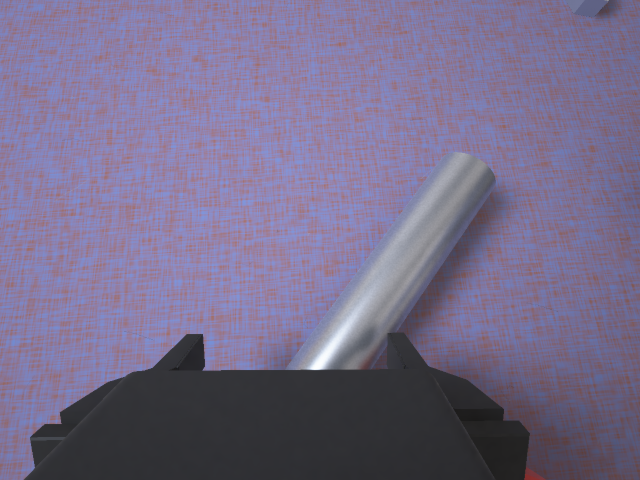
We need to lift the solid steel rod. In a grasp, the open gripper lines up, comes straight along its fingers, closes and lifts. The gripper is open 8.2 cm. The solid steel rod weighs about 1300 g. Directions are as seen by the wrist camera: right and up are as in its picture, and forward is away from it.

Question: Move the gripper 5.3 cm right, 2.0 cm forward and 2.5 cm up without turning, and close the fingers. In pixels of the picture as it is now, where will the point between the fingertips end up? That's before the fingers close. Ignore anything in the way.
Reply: [402, 288]

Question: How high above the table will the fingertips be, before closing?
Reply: 3.0 cm

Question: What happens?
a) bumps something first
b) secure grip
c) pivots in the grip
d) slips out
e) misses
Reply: d
